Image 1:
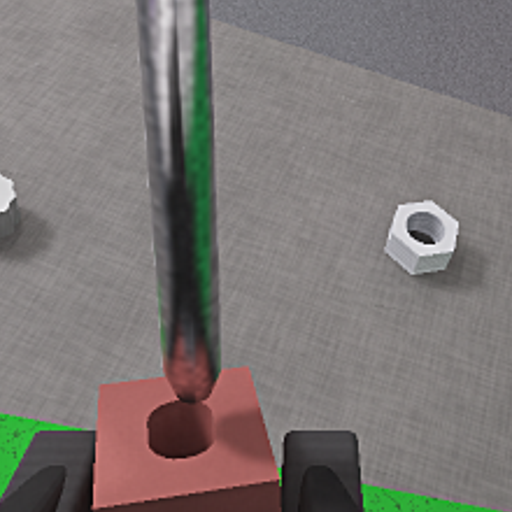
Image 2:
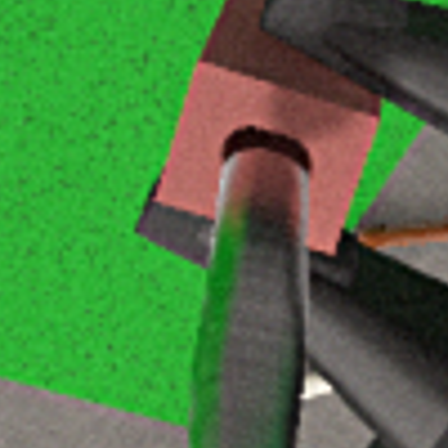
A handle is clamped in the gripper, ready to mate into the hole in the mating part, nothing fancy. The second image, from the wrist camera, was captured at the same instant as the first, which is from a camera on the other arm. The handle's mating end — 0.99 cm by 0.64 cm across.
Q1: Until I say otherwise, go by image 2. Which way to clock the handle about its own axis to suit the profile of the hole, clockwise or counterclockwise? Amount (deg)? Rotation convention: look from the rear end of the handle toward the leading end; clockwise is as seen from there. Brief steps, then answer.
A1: Across its leading end, its midline runs from (241,159) to (291,172)
Matched to the hole, that would run from (241,159) to (291,173)
So it's rolled about 1° counterclockwise
Answer: 1 degree clockwise
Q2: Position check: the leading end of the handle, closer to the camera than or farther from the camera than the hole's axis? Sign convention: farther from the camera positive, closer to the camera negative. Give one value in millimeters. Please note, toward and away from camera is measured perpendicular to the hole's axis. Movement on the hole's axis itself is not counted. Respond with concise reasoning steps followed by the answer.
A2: Image 2: leading end at (266,166), hole at (266,160)
Image 1: leading end at (193,386), hole at (181,427)
Let g be the gap along the axis, d the offset away from image 2's camera, and s the offset to the right in image 2
s ≈ 0.2 mm
In image 2 it looks 0.7 mm out along the axis: 0.4 g + 0.91 d = 0.7
In image 1 it looks 4.2 mm out along the axis: 0.81 g - 0.04 d - 0.58 s = 4.2
Solving: g = 5.3 mm, d = -1.5 mm
Answer: -1.5
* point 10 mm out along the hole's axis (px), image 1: (175,350)
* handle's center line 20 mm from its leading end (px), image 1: (184,224)
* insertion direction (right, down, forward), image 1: [0.00, 0.95, 0.32]
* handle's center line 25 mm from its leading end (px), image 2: (257,270)
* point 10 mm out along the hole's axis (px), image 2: (256,195)
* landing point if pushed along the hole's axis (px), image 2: (271,148)
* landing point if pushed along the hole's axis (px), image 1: (195,426)
